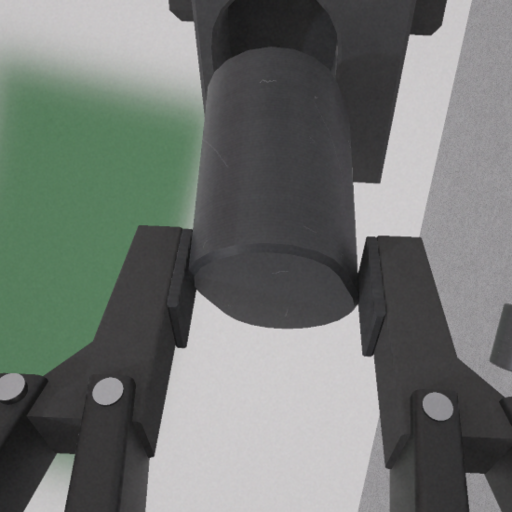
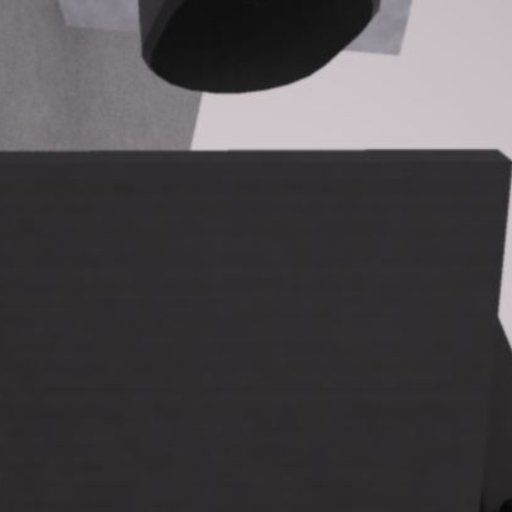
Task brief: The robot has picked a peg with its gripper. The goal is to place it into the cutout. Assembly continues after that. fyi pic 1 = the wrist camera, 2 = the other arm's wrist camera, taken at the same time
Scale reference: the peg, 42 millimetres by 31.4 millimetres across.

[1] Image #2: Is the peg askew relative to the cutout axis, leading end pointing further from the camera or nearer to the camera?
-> nearer
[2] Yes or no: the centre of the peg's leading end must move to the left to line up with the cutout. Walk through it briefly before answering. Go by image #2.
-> Leading end at (255, 43), cutout at (274, 156)
Gap along the axis ≈ 16.3 mm
Pushed straight in, it lands at (255, 156)
Its miss has a component of 18.9 px to the left
Scale that way ≈ 6.5 px/mm
Offset = 18.9 / 6.5 = 2.9 mm
=> no
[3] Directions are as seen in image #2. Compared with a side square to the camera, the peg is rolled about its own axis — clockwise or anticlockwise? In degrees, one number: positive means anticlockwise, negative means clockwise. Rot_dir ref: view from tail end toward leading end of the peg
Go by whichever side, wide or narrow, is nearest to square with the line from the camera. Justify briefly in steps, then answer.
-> Across its leading end, its midline runs from (161, 34) to (341, 50)
Square to the camera, that would run from (159, 53) to (353, 33)
So it's rolled about 23° anticlockwise
=> 23
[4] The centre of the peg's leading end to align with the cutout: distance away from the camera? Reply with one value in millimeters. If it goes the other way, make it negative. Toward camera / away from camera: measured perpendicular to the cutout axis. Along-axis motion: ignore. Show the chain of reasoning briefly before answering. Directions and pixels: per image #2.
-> Image #2: leading end at (255, 43), cutout at (274, 156)
Image #1: leading end at (281, 112), cutout at (276, 71)
Let g be the gap along the axis, d the offset away from image #2's camera, and s the offset to the right in image #2
s ≈ -2.9 mm
In image #2 it looks 16.3 mm out along the axis: 1.0 g - 0.02 d = 16.3
In image #1 it looks 9.0 mm out along the axis: 0.48 g + 0.87 d + 0.1 s = 9.0
Solving: g = 16.3 mm, d = 1.7 mm
=> -1.7
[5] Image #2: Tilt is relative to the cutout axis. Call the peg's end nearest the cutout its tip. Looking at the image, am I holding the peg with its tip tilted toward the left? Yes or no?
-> No
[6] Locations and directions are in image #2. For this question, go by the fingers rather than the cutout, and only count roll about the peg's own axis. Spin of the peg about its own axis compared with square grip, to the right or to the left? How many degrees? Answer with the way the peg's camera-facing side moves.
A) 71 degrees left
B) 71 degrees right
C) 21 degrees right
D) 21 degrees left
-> C
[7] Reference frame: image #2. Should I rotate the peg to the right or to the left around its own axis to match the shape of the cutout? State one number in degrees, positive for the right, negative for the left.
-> -20
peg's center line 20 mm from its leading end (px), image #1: (279, 178)
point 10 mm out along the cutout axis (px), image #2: (274, 86)
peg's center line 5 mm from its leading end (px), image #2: (253, 9)
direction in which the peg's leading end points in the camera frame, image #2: [0.07, 1.00, 0.00]
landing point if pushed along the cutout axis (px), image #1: (286, 78)
